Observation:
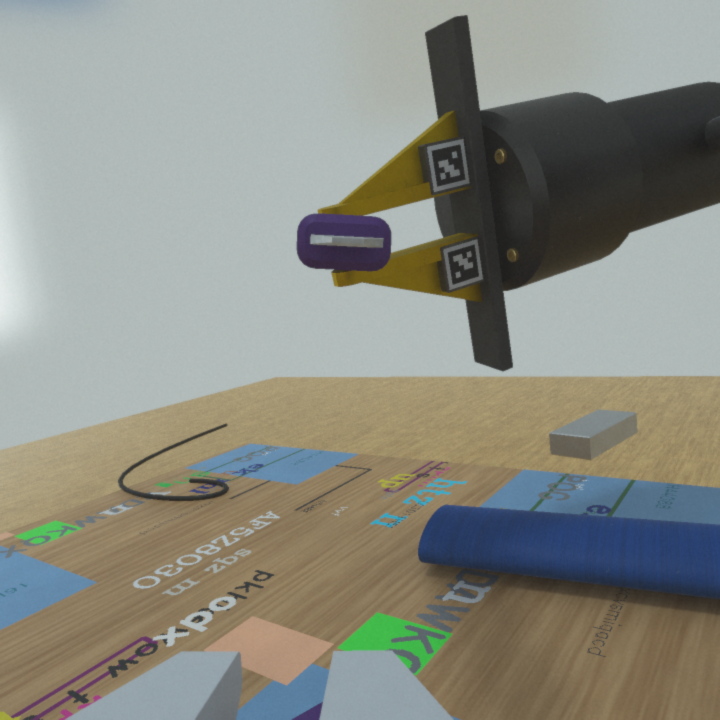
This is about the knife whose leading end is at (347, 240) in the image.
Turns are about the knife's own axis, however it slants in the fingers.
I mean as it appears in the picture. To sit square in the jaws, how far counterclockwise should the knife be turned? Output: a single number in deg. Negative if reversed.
15
